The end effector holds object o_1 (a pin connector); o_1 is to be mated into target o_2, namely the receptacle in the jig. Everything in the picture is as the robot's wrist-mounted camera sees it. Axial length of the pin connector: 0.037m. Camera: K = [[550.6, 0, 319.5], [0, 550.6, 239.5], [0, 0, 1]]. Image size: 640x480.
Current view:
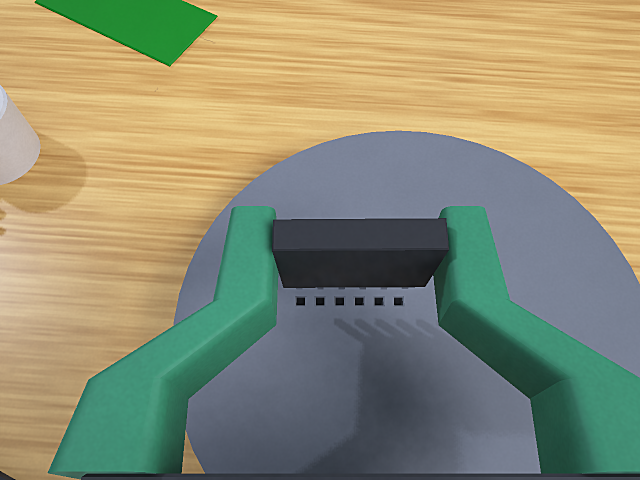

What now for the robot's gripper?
Tilt the pin connector's rear end 7.7° away from the camera, pivoting on its leading end. Then guide it straight in.
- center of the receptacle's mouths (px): (349, 301)
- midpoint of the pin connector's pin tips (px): (352, 286)
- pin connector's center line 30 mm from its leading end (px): (358, 246)
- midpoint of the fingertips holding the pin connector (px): (356, 226)
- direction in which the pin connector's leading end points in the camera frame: [0.02, 0.34, 0.94]
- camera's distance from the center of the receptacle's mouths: 14.4 cm
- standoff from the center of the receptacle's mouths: 10.6 mm
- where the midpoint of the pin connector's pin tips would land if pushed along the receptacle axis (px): (349, 302)
